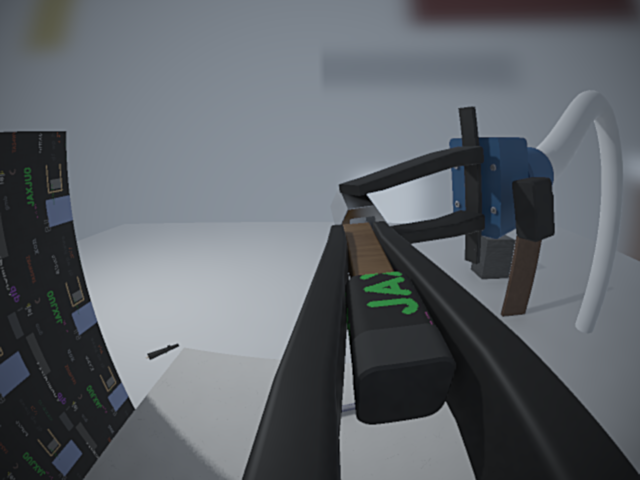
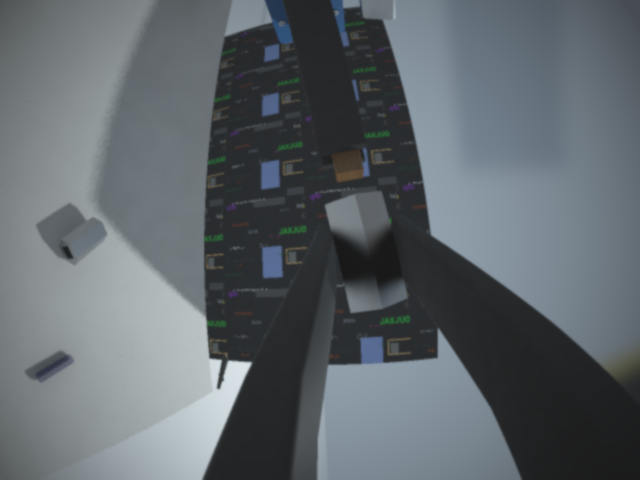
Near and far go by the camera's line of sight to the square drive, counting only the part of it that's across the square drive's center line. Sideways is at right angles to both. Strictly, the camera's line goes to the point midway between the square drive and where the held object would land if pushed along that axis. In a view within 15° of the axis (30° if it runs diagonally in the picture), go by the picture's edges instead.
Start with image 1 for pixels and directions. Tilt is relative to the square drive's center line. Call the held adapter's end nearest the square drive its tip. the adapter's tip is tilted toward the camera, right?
no
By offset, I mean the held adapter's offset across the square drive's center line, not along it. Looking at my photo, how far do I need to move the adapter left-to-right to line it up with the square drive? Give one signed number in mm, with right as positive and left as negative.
-4 mm
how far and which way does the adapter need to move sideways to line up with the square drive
4 mm left
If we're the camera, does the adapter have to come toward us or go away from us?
toward us
